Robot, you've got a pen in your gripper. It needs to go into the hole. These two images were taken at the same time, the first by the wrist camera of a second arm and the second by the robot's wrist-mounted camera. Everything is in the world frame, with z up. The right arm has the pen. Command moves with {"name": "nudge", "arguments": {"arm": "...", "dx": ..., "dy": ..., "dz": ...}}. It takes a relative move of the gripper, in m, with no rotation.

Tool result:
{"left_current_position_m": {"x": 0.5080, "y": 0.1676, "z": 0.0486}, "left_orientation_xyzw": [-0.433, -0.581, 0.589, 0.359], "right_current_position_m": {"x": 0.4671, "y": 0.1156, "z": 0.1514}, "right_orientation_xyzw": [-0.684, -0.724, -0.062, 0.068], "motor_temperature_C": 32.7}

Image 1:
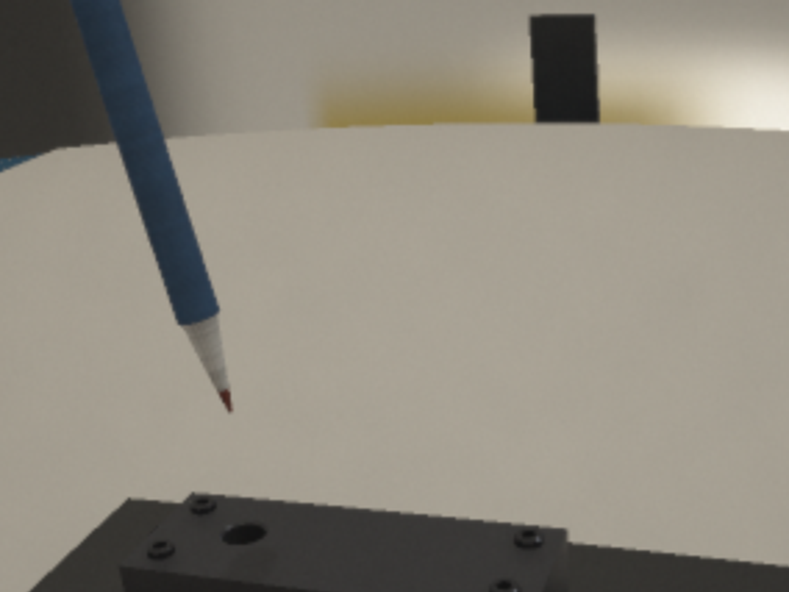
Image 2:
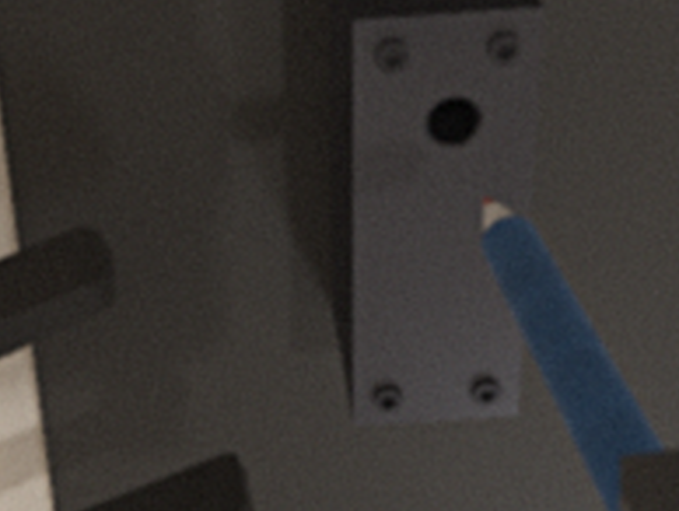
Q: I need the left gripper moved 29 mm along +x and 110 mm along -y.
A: {"name": "nudge", "arguments": {"arm": "left", "dx": 0.0290, "dy": -0.1100, "dz": 0.0000}}

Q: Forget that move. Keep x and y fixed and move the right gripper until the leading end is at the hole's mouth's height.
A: {"name": "nudge", "arguments": {"arm": "right", "dx": 0.0000, "dy": 0.0000, "dz": -0.0224}}
